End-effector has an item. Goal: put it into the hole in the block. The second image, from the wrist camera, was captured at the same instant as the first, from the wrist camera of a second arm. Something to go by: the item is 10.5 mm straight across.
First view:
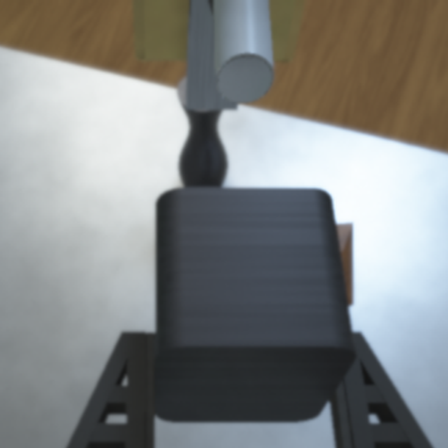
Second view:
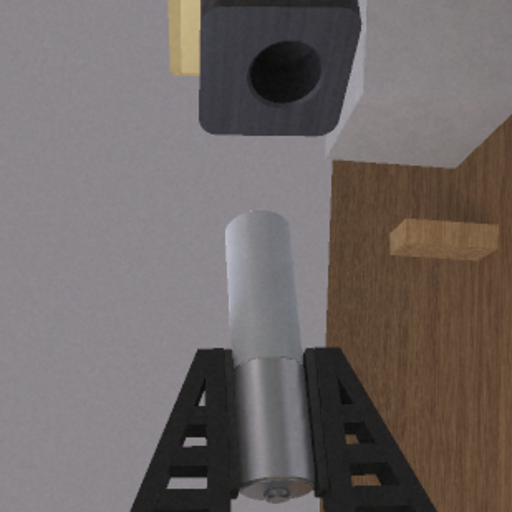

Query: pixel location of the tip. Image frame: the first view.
(244, 80)
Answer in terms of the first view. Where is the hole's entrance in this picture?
(232, 252)
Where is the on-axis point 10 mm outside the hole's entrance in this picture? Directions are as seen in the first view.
(229, 204)
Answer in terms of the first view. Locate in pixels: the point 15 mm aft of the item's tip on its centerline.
(241, 27)
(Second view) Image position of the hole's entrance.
(285, 76)
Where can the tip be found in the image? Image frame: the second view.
(257, 230)
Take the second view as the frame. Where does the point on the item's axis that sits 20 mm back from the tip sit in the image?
(265, 336)
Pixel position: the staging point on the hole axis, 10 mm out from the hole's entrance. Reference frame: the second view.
(288, 114)
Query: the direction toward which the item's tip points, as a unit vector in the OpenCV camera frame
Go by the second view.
[-0.02, -0.91, 0.42]
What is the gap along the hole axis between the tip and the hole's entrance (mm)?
33.1
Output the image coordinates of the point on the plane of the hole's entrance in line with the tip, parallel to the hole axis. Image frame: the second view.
(251, 90)
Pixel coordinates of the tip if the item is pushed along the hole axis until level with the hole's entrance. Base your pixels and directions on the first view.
(256, 230)
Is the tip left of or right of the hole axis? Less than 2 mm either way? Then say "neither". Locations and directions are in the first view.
right
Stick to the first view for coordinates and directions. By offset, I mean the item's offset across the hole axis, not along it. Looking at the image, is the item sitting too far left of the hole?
No
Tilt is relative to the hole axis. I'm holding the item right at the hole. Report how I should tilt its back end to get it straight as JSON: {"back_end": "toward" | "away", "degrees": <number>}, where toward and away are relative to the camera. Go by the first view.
{"back_end": "toward", "degrees": 2}
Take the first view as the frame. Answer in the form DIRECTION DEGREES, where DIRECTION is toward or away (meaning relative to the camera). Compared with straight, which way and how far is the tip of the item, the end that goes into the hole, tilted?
toward 2
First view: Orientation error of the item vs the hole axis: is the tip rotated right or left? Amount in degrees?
1° left
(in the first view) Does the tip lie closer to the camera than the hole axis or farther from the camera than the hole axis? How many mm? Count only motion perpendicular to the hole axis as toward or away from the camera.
5.3 mm closer
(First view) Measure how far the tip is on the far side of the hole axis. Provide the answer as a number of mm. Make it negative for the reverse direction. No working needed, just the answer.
-5.3
